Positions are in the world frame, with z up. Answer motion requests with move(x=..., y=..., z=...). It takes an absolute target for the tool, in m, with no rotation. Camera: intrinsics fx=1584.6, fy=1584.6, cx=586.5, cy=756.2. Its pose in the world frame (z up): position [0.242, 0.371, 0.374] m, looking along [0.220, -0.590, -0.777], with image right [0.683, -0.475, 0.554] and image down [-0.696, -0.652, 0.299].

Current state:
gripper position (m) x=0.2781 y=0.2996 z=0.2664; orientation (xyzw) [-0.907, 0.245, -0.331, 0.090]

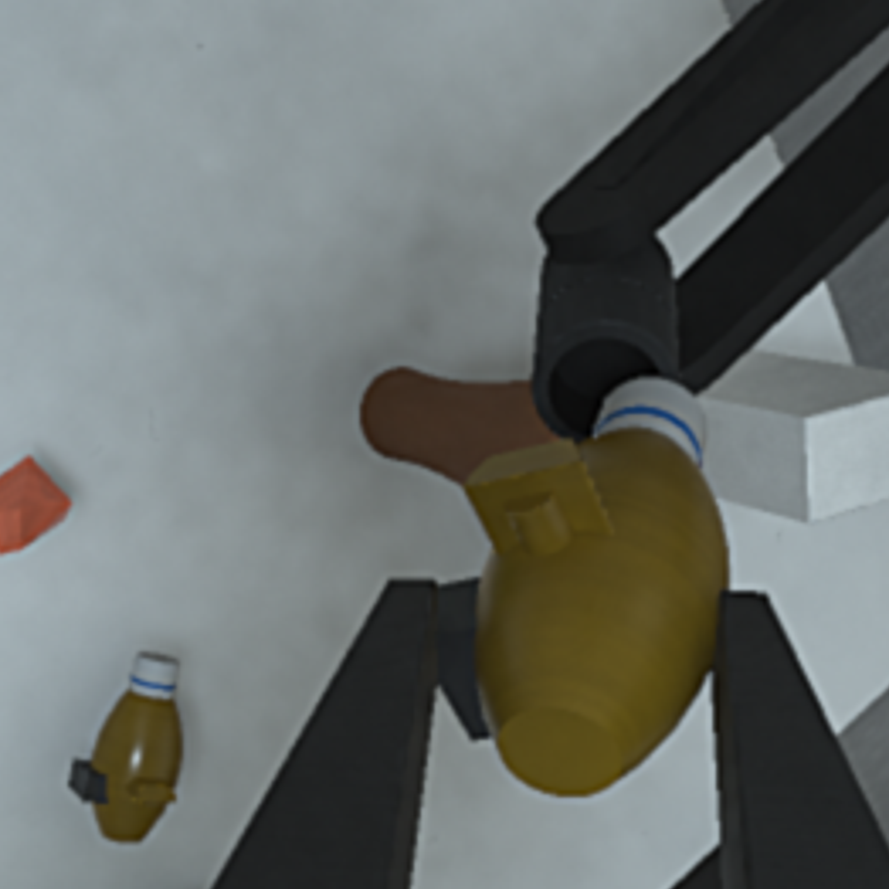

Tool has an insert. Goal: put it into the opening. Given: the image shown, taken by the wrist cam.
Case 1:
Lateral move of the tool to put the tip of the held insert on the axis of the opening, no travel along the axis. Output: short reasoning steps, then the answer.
Now at x=0.2781 y=0.2996 z=0.2664
Move by x=-0.0022 y=0.0049 z=-0.0019
x: 0.2781 - 0.0022 = 0.2759
y: 0.2996 + 0.0049 = 0.3045
z: 0.2664 - 0.0019 = 0.2645
So: move(x=0.2759, y=0.3045, z=0.2645)
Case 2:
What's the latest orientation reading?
[-0.907, 0.245, -0.331, 0.090]
